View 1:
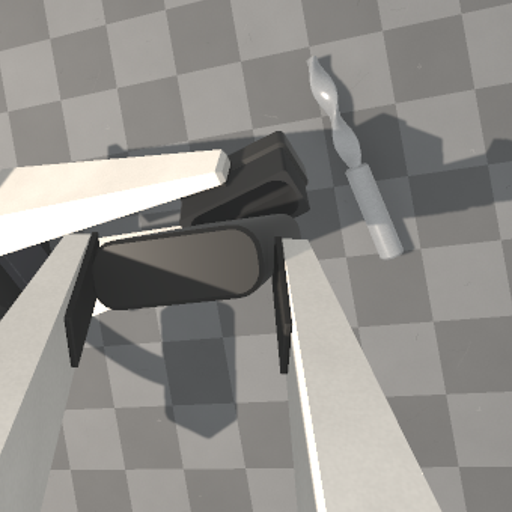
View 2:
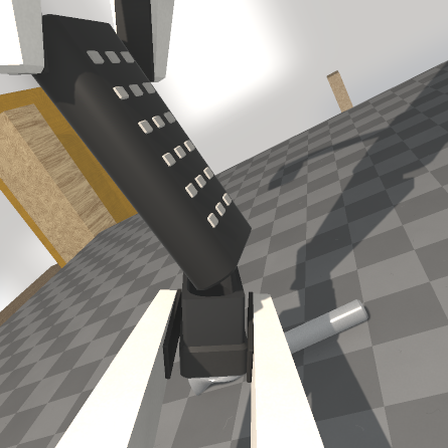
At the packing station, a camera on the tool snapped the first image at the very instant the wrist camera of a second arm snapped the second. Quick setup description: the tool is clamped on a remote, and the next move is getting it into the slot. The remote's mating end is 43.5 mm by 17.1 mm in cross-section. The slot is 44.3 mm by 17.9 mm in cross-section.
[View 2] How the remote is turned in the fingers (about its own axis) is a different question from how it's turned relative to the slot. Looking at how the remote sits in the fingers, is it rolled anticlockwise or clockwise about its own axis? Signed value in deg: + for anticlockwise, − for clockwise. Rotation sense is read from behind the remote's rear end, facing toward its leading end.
9
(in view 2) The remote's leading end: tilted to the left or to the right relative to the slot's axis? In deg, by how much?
right, 35°
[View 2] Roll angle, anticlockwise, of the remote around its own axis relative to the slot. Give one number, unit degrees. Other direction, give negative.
-19
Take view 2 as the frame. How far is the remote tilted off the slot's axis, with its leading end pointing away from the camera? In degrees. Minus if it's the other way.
-4
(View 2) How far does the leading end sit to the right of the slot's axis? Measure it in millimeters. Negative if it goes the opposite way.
6.4
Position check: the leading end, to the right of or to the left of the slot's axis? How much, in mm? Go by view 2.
right, 6.4 mm
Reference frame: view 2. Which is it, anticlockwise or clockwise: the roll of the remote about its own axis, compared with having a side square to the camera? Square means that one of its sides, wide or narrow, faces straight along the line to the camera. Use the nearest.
clockwise
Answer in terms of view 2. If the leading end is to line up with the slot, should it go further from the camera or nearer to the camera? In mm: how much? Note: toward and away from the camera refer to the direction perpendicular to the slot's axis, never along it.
further, 3.2 mm
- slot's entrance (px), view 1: (243,216)
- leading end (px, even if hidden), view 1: (244,241)
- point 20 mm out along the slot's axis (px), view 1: (244,248)
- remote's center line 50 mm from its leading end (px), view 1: (213,253)
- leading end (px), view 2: (227,257)
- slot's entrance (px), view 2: (210,270)
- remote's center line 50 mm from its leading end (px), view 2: (145,143)
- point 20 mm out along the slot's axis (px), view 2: (210,220)
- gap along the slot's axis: 6.4 mm
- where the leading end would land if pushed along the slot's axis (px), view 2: (227,273)
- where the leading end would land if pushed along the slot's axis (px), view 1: (243,231)
